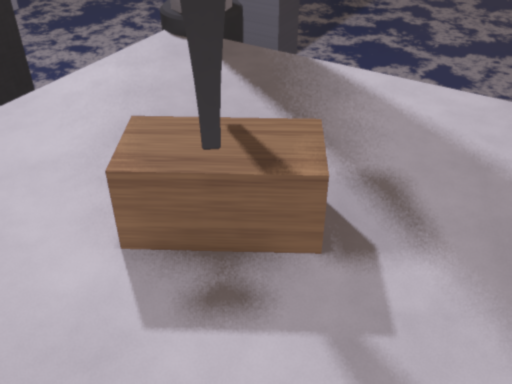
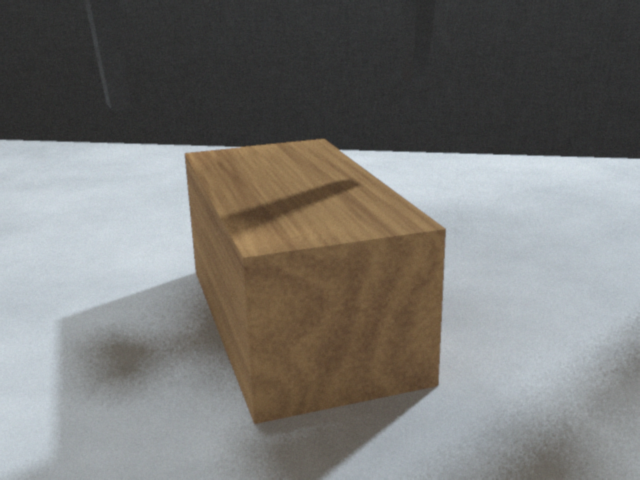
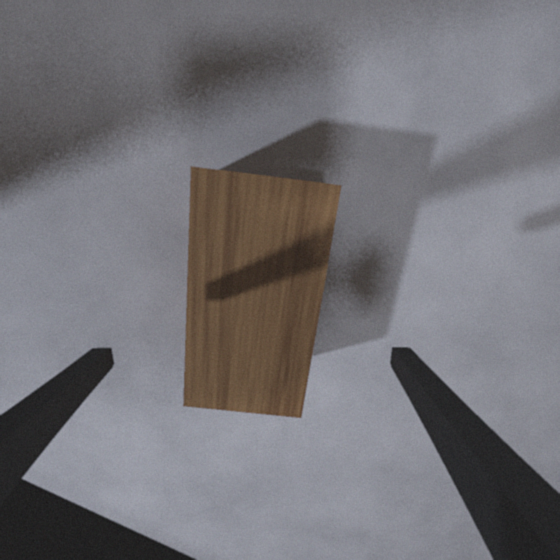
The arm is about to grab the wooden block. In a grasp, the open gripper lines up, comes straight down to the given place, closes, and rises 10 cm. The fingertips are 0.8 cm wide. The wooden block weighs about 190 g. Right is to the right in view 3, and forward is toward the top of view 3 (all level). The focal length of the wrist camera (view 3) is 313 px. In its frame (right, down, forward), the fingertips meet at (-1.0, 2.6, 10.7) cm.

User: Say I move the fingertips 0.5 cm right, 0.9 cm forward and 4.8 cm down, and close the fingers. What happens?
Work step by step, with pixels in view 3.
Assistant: Open fingertips: (171, 286) and (369, 285)
Their height above the table: 3.1 cm
Way in: clear.
The fingers overlap it by 1.9 cm from their tips.
Width at the pads: 5.7 cm
Once gripped, the pads press on it about 5° from head-on.
Weight: about 190 g
Center of mass: (257, 288), 0.4 cm horizontally from the middle of where it's gripped
The pads can hold that.
Answer: It's held firmly, and lifts cleanly.
